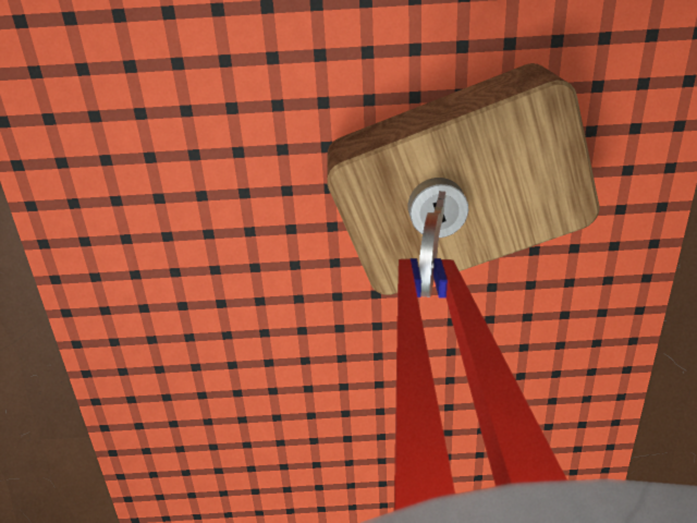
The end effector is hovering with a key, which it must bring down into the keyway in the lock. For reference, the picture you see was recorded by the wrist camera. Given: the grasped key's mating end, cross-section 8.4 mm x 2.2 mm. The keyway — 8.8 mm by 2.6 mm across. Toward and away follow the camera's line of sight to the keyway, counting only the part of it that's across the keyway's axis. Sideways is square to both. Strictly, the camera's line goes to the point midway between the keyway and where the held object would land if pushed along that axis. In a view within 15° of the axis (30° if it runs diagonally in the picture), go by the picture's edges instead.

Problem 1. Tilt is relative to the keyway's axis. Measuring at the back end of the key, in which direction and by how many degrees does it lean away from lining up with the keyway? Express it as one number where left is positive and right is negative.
+15°
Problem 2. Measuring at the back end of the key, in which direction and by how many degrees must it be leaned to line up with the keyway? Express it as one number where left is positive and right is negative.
-15°
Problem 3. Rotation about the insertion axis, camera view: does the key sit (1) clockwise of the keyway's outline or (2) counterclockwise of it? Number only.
1
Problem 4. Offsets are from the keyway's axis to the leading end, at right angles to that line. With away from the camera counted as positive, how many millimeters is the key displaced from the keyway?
-9.1 mm
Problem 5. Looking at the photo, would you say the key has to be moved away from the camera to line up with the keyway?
Yes
